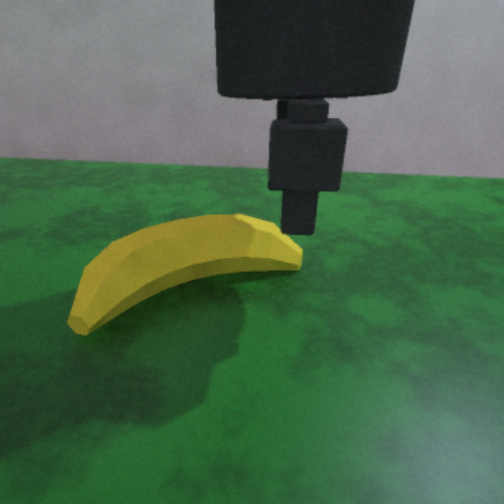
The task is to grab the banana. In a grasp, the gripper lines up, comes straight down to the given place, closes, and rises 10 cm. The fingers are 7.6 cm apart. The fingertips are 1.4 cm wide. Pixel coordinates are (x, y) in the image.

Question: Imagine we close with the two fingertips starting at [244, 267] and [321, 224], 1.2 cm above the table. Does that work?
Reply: No.
